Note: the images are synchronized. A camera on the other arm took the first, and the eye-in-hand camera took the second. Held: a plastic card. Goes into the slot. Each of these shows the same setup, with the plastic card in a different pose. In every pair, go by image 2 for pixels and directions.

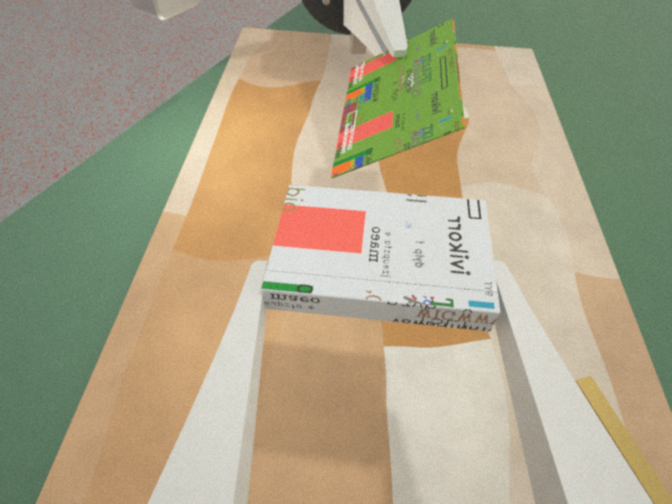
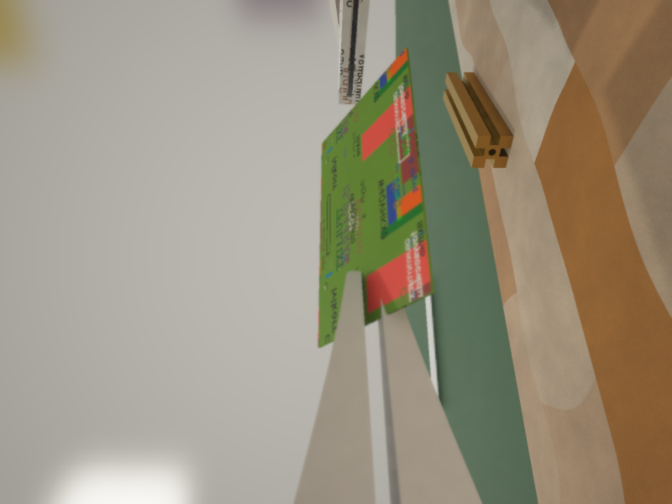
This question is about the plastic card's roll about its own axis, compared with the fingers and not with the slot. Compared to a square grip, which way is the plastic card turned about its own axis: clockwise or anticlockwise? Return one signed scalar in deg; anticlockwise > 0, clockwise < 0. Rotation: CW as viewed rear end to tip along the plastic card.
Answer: -30

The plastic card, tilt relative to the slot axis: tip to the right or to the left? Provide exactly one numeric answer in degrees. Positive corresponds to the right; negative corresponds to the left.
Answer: 0

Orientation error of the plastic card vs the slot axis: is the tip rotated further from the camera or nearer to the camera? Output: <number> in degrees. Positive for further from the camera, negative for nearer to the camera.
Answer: 0
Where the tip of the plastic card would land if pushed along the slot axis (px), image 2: (358,48)
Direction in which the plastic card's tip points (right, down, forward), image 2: [0.00, -0.89, 0.46]

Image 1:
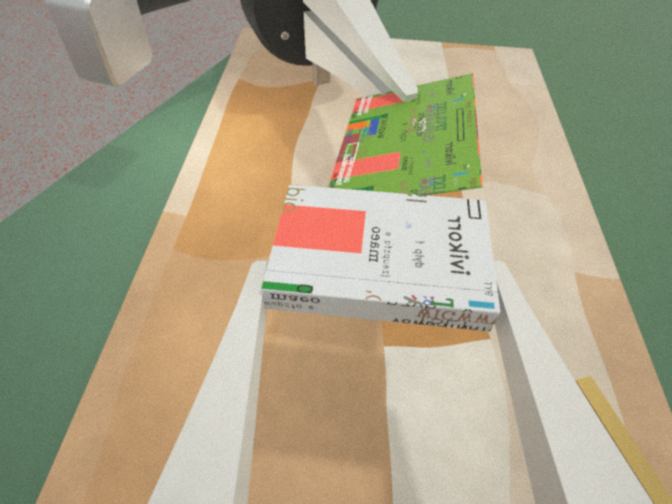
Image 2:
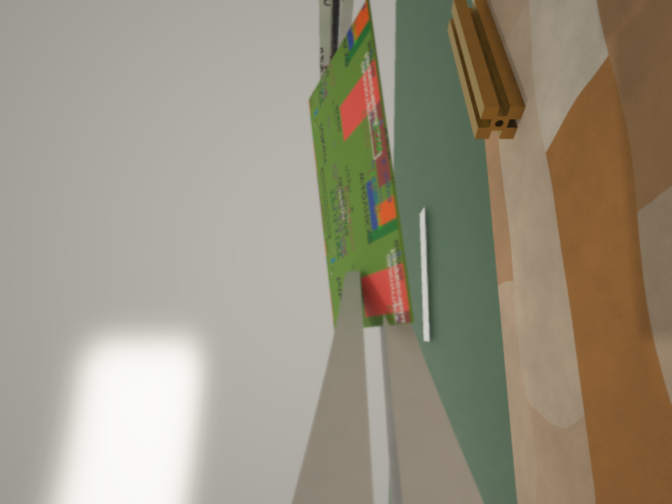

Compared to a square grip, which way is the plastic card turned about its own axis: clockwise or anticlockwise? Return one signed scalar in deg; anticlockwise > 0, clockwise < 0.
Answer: -19

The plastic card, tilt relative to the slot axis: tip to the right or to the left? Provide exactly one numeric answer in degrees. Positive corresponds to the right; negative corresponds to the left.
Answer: -6

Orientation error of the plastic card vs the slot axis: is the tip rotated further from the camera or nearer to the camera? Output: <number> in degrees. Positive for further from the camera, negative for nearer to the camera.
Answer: -4
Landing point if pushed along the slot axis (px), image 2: (333,51)
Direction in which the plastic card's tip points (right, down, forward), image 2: [-0.11, -0.98, 0.16]

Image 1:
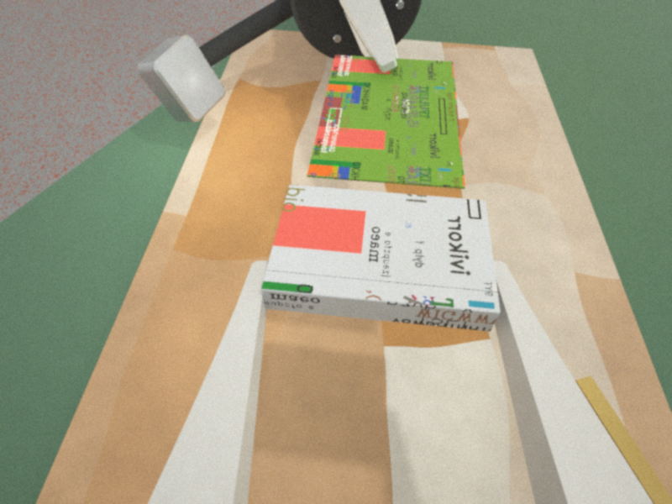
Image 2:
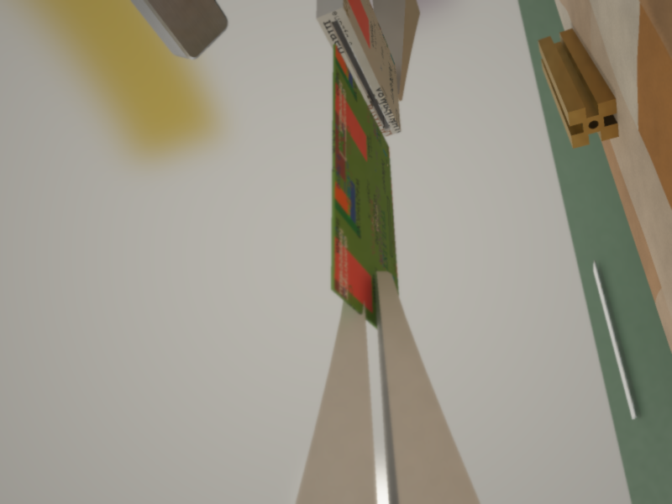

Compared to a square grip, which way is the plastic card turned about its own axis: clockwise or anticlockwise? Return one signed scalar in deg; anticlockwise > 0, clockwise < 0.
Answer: 26

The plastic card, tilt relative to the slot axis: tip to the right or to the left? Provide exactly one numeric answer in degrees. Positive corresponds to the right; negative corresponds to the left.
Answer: 0

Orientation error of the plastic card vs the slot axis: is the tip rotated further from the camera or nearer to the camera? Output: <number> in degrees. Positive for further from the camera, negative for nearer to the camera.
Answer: 0
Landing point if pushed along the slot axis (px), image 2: (363,81)
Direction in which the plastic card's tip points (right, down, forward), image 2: [0.00, -0.88, 0.47]

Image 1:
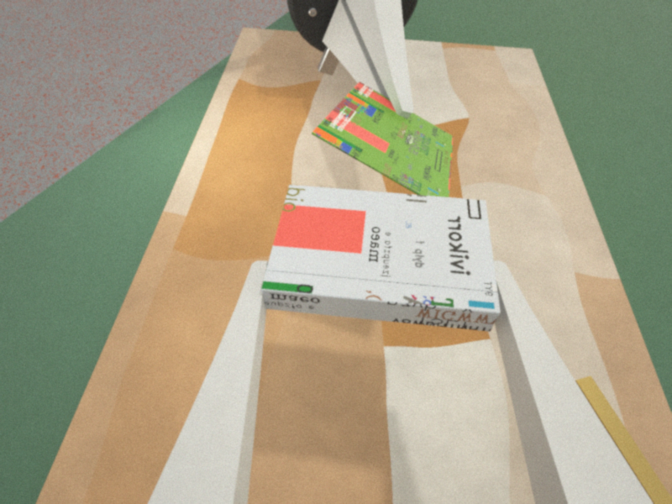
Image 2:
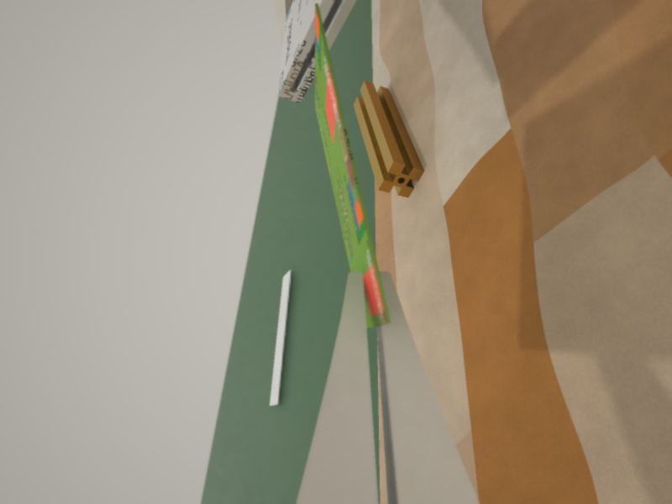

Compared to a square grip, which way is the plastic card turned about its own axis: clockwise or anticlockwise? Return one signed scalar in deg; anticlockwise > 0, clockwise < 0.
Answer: -1

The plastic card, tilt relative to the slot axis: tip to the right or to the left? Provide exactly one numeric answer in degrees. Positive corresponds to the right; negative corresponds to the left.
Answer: -14

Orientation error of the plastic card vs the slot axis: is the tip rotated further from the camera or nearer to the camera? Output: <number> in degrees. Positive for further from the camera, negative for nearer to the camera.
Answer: -13
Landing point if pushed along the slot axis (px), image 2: (317,33)
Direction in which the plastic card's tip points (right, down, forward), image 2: [-0.20, -0.96, 0.17]

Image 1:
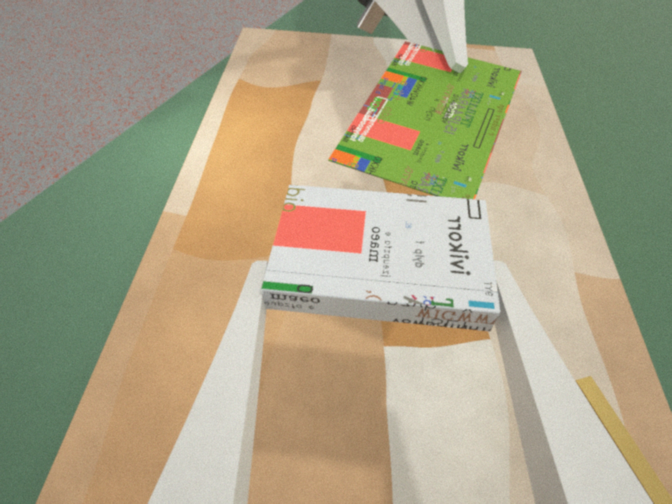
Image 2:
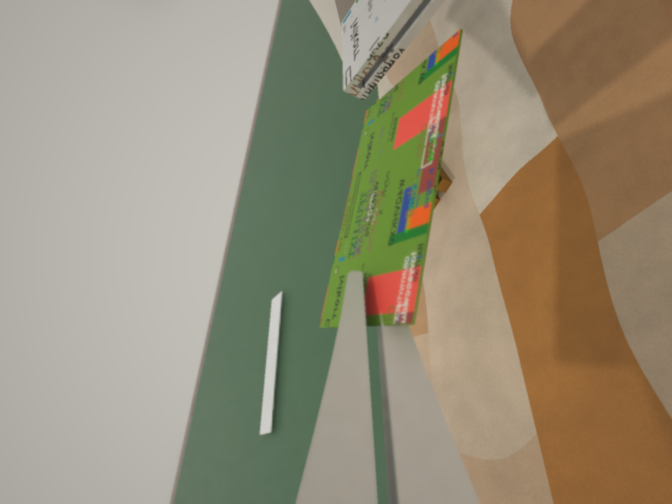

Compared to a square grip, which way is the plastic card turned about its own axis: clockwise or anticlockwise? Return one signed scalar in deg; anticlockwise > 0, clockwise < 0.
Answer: -25

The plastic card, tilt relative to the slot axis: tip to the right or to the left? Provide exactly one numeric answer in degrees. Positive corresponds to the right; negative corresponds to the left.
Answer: 15

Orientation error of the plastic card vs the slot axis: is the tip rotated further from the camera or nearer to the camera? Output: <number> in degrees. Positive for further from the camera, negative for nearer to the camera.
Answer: -10
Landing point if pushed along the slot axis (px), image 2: (403,47)
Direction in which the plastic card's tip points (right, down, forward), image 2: [0.21, -0.94, 0.27]

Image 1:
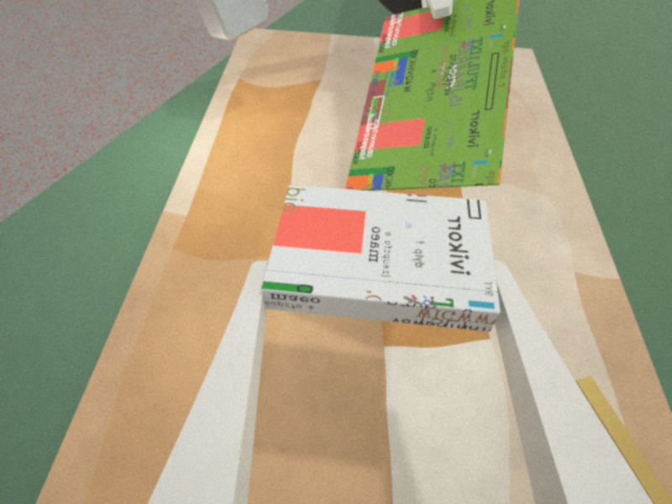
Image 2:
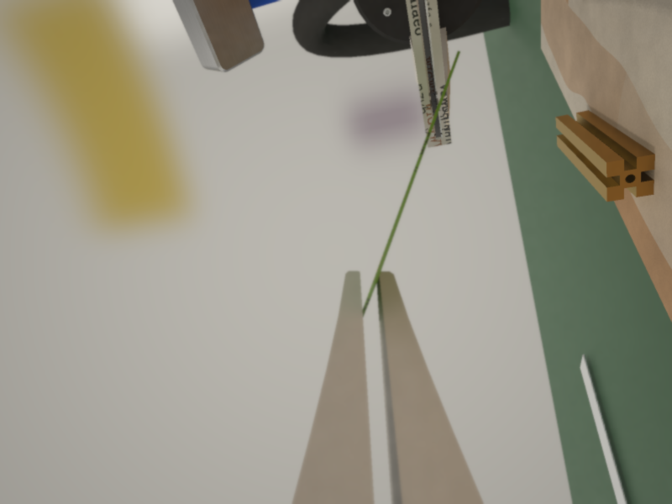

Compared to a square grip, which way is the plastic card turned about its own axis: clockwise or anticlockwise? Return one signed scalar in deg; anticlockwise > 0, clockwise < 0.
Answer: -3

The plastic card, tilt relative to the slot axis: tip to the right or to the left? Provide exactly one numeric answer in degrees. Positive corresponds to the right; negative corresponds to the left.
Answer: 19

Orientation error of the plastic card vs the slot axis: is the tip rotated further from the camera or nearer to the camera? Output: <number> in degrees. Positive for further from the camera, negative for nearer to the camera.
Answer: -6
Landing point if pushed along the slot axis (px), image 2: (434,100)
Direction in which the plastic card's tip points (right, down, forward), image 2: [0.35, -0.82, 0.45]
